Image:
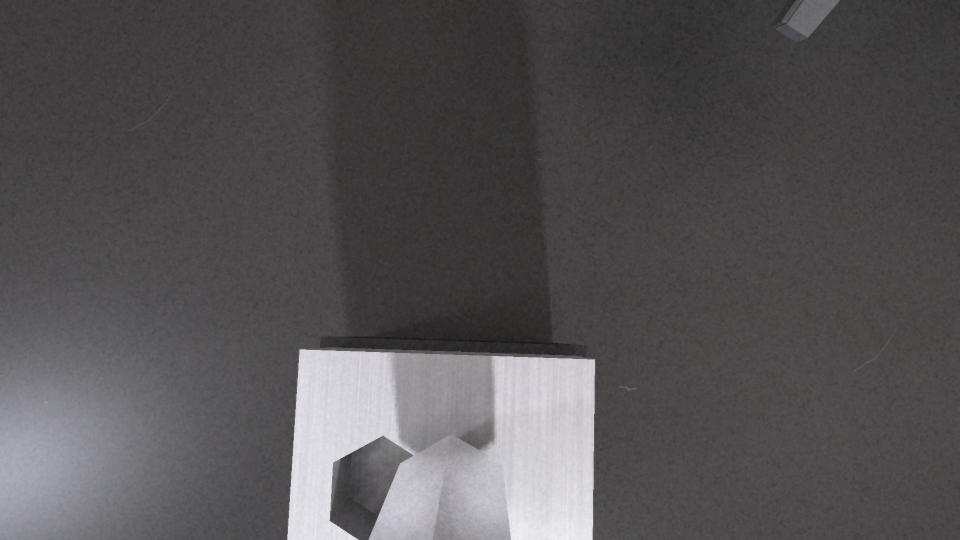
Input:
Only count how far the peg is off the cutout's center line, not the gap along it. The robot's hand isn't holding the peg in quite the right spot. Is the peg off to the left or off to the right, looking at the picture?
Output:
It's off to the right.
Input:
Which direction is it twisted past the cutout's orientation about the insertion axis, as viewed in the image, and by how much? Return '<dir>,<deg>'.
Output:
counterclockwise,2
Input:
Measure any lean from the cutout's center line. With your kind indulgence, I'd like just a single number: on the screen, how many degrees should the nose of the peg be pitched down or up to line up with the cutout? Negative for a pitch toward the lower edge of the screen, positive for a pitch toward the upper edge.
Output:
-6°
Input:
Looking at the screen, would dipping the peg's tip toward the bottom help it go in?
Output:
Yes
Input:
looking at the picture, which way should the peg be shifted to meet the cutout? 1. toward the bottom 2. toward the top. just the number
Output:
1
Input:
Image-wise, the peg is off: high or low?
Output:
High
